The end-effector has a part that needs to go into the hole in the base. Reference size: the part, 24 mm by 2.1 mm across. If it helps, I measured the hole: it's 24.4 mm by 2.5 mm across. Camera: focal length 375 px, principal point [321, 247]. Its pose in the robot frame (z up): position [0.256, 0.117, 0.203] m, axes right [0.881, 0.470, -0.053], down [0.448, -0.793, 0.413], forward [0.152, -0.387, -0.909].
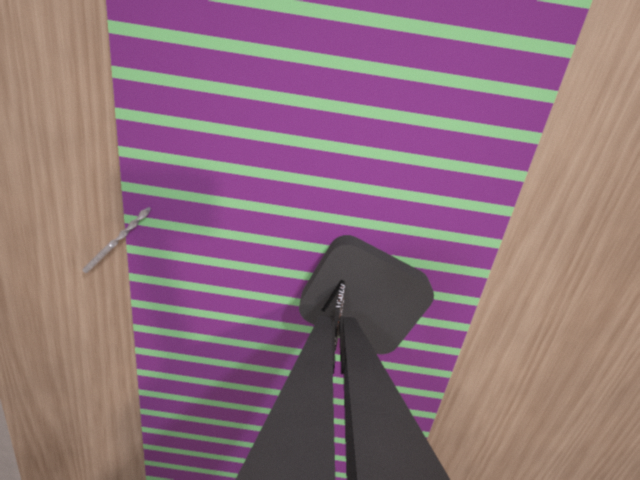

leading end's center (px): [341, 300]
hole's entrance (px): [332, 296]
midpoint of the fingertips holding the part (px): [336, 320]
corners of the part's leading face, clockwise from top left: [341, 282], [345, 282], [341, 318], [338, 318]
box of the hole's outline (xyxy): [321, 279, 344, 312]
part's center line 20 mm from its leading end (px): [338, 318]
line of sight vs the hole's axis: 32°
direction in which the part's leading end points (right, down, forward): [0.15, -0.35, 0.92]
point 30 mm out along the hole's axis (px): [331, 327]
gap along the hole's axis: 2.9 mm
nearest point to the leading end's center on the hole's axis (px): [332, 299]
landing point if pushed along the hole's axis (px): [341, 298]
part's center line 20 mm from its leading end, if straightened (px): [341, 321]
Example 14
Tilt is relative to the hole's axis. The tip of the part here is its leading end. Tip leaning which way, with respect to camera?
Away from the camera.
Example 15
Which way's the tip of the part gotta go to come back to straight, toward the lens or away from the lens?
Toward
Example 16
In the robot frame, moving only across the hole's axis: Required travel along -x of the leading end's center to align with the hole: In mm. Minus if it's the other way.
5.2
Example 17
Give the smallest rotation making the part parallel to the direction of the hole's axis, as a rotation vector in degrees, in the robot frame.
[1, 7, 0]
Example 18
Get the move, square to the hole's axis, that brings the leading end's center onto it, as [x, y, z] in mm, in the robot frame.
[-5.2, -1.6, 0.0]
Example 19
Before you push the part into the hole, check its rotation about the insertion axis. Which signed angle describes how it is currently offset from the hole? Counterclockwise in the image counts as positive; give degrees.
+25°
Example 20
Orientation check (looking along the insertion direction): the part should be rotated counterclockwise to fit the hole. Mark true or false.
False
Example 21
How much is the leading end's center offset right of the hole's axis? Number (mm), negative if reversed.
5.4
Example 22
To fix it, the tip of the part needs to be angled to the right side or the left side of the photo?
It needs to be angled to the left side.
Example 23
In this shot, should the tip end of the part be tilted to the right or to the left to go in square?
It should be tilted to the left.
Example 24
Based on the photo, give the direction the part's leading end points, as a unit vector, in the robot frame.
[0.11, -0.01, -0.99]
